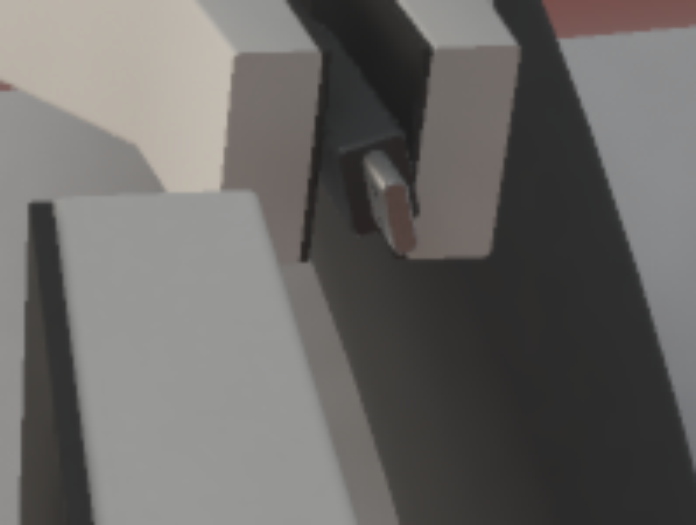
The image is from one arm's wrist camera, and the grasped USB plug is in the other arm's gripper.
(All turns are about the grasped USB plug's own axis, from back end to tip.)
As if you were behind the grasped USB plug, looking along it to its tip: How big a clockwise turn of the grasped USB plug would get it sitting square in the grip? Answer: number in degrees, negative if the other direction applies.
-17

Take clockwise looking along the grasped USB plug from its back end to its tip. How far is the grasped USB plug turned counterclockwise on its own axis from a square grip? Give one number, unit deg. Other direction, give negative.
-17

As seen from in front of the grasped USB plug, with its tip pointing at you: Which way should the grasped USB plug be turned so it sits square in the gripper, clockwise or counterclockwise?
Clockwise
